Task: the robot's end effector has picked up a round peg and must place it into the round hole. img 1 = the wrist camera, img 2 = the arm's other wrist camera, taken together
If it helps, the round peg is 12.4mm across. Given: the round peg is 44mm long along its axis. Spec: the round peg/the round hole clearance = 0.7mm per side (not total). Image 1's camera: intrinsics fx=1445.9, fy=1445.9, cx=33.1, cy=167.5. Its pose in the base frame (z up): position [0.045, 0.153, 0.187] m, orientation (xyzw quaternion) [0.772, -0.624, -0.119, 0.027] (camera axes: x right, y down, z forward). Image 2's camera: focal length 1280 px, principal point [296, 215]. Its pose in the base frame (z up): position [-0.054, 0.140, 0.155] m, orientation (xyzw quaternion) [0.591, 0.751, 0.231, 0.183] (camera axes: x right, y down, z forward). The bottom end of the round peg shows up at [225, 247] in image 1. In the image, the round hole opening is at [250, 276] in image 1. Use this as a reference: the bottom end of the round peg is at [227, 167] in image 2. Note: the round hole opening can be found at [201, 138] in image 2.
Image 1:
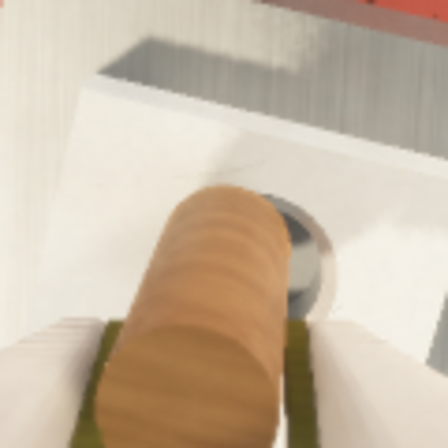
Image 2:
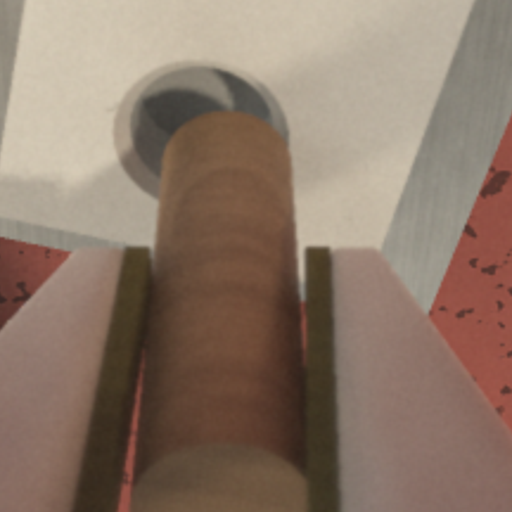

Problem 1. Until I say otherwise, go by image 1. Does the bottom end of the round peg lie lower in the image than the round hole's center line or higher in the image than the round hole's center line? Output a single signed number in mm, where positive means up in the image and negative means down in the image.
2.9
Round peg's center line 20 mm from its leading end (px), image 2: [225, 294]

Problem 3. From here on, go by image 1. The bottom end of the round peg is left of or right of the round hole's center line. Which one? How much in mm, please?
2.5 mm left

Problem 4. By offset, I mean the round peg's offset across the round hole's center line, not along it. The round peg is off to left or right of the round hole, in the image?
Left
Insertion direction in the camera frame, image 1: [0.15, -0.19, 0.97]
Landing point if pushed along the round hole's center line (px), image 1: [225, 246]
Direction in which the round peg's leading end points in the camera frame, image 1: [0.19, -0.20, 0.96]

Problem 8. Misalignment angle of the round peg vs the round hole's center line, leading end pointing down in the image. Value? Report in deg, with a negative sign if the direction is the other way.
-0.6

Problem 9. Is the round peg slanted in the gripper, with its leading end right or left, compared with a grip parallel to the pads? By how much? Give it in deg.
2.1° right
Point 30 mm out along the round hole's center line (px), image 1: [249, 380]
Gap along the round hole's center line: 0.4 mm
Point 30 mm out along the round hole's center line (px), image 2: [176, 343]
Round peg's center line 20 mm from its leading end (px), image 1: [211, 308]

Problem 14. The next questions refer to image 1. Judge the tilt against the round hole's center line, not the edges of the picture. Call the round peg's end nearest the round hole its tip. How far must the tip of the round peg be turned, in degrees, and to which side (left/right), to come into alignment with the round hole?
2.2 degrees, left
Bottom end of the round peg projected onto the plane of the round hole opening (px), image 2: [227, 165]
